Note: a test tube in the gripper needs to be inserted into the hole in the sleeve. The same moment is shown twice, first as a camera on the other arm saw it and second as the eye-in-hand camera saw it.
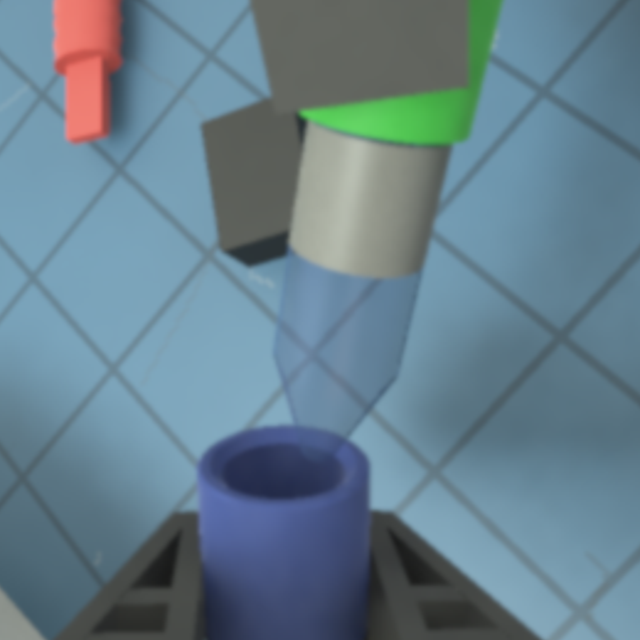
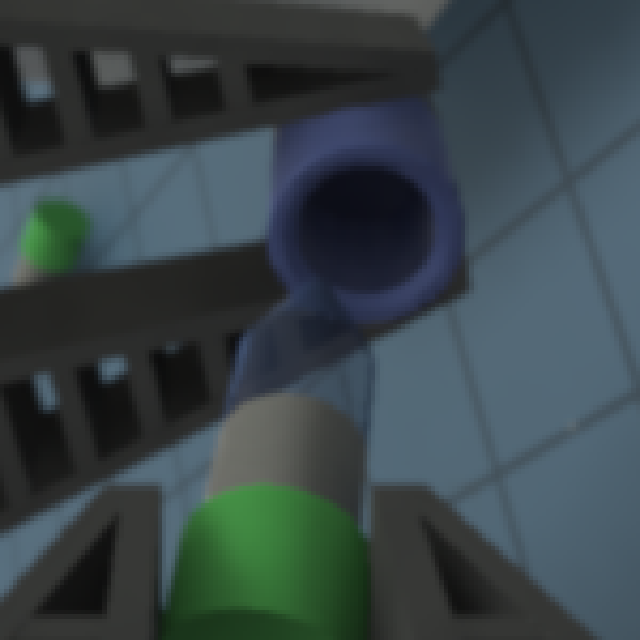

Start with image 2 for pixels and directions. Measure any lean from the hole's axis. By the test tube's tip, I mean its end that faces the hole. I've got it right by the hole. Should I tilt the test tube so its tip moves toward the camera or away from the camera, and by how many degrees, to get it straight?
Tip away from the camera, 10°
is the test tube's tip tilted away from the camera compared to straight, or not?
no
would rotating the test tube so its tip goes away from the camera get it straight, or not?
yes
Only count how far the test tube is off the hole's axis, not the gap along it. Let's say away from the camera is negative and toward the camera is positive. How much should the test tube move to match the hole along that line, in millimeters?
+4 mm
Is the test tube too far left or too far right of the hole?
left
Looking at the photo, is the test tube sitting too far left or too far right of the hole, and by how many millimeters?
Too far left, 5 mm
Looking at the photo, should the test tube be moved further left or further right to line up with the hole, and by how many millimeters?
Further right, 5 mm
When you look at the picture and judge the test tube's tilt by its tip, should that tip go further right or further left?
The tip should go further left.
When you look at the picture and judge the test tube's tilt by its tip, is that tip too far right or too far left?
The tip is too far right.
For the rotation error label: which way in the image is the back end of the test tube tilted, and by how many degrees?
Left, 6°
